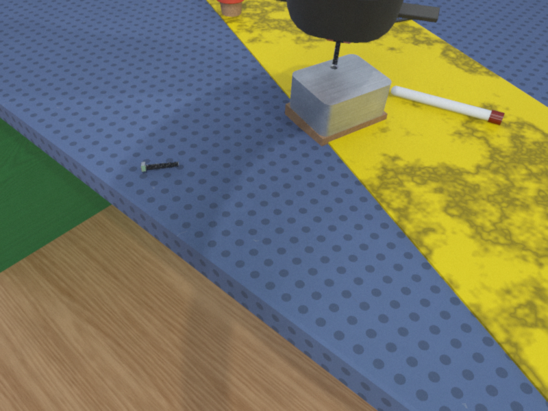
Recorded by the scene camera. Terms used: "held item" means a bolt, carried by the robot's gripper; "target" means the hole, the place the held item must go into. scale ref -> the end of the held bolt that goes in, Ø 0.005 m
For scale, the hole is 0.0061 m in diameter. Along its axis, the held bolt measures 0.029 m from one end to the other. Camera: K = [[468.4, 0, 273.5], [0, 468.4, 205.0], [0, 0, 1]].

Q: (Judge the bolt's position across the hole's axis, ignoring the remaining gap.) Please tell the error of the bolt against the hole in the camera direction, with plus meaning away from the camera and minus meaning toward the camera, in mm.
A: -4 mm
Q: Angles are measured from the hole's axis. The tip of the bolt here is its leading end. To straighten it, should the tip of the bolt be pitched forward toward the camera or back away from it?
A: The tip should be pitched back away from the camera.
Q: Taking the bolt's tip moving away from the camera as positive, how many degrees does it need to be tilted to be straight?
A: 22°
